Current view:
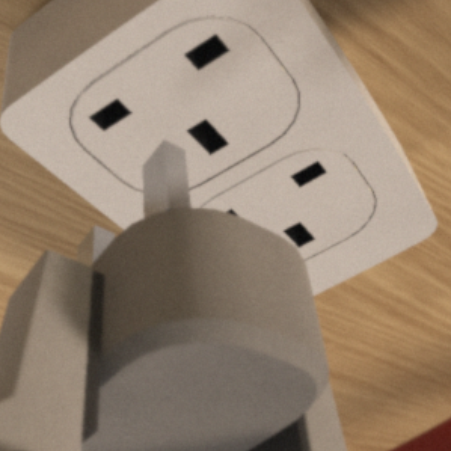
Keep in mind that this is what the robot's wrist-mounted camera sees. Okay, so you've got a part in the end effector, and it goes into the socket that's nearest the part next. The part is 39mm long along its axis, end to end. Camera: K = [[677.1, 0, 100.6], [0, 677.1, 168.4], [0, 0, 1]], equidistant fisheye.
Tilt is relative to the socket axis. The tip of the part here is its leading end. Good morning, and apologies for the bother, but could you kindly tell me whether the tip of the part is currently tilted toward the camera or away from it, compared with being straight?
Away
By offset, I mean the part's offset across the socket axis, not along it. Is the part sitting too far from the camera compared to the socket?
Yes
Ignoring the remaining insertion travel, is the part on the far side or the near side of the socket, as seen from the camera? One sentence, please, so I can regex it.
It is on the far side.
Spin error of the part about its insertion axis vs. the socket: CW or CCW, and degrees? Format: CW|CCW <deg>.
CCW 20.8
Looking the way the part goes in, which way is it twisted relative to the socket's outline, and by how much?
Counterclockwise, 20.8°
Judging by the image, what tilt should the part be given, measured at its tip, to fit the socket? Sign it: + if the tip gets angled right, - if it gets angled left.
-3.1°
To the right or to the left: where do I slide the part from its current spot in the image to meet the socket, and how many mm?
To the right, 5.6 mm
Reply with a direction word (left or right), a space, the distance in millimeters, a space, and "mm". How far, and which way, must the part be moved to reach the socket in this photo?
right 5.6 mm
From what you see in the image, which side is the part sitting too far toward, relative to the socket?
The left
